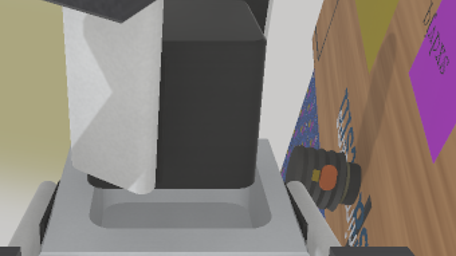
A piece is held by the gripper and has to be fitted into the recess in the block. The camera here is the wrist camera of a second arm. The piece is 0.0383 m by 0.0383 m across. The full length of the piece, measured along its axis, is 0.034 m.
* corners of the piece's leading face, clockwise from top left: x=102, y=122, x=235, y=122, x=252, y=188, x=89, y=188
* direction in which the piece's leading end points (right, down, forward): [0.00, 0.87, 0.49]
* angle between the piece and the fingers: 10 deg
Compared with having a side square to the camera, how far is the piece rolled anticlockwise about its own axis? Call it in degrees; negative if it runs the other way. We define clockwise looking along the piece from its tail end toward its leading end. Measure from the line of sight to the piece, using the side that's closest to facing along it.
+1
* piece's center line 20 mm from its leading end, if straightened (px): x=170, y=76
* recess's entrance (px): x=178, y=182
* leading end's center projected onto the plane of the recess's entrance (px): x=169, y=182
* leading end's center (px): x=170, y=152
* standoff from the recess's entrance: 9 mm
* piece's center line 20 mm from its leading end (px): x=170, y=76
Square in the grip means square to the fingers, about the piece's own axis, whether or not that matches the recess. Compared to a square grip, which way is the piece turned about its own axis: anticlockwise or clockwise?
anticlockwise
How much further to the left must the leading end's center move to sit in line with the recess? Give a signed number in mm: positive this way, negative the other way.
-2
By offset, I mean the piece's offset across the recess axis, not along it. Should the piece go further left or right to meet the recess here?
right
